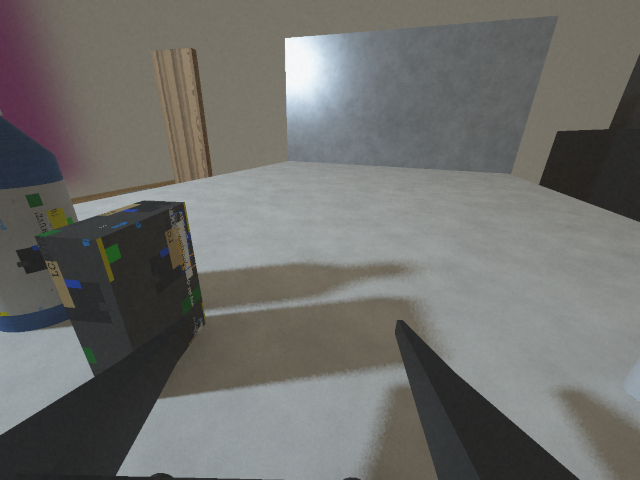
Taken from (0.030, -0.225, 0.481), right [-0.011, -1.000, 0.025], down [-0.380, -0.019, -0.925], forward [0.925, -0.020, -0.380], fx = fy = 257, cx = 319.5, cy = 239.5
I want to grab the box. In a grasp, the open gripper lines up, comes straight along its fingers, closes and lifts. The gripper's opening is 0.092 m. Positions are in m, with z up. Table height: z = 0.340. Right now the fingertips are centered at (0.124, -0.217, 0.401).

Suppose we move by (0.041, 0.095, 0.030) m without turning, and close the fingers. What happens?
It's held firmly, and lifts cleanly.

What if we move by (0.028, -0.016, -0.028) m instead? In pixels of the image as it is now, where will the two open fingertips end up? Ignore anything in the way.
(248, 327) and (402, 331)

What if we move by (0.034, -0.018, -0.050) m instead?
(256, 348) and (397, 351)
